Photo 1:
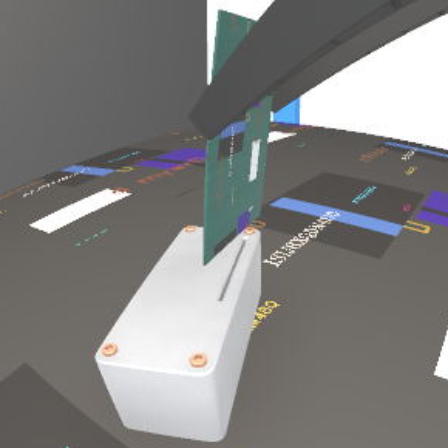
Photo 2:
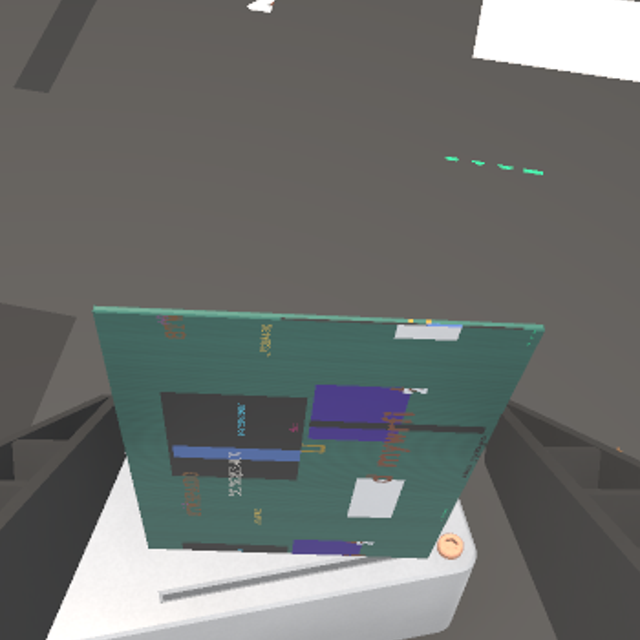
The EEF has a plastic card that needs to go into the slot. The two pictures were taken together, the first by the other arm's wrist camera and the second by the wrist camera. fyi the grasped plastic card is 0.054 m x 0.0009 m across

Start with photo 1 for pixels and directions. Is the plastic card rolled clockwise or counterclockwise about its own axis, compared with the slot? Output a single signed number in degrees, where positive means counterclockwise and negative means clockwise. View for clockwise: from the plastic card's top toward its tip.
-13

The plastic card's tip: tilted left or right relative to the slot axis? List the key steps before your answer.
Tip at (235, 237)
50 mm back along its center line: (244, 116)
If it were straight, that would be at (231, 115)
The difference has a component of 13.8 px right
At about 2.76 px/mm, that's 13.8 / 2.76 = 5.0 mm
Its top leans asin(5.0 / 50) = 6° that way, so its tip points left
So: left

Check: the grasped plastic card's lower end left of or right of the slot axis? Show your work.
Tip at (235, 237), slot at (234, 264)
Gap along the axis ≈ 14.1 mm
Pushed straight in, it lands at (236, 266)
Its miss has a component of 2.4 px right
Scale that way ≈ 2.3 px/mm
Offset = 2.4 / 2.3 = 1.0 mm
So: right

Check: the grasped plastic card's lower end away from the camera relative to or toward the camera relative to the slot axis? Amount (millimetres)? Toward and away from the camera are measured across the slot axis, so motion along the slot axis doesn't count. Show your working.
Photo 1: tip at (235, 237), slot at (234, 264)
Photo 2: tip at (288, 551), slot at (293, 572)
Let g be the gap along the axis, d the offset away from photo 1's camera, and s the offset to the right in photo 1
s ≈ 1.1 mm
In photo 1 it looks 11.3 mm out along the axis: 0.87 g + 0.49 d = 11.3
In photo 2 it looks -1.2 mm across the axis (right is positive): 0.89 d + 0.46 s = -1.2
Solving: g = 14.1 mm, d = -1.9 mm
So: toward, 1.9 mm

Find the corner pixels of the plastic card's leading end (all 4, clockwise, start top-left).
(204, 264), (257, 216), (259, 216), (207, 264)

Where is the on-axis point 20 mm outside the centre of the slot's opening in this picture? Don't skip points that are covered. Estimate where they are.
(232, 222)

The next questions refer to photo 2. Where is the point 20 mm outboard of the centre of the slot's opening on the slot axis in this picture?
(295, 530)

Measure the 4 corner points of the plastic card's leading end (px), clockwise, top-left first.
(156, 544), (420, 554), (420, 558), (155, 549)

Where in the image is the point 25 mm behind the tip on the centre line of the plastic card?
(294, 504)

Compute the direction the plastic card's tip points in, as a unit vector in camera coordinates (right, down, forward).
[-0.04, 0.47, 0.88]

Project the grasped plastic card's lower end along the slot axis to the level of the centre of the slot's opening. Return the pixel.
(287, 580)

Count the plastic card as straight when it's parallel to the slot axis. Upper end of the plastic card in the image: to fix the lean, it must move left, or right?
left

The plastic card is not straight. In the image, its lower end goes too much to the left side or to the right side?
left
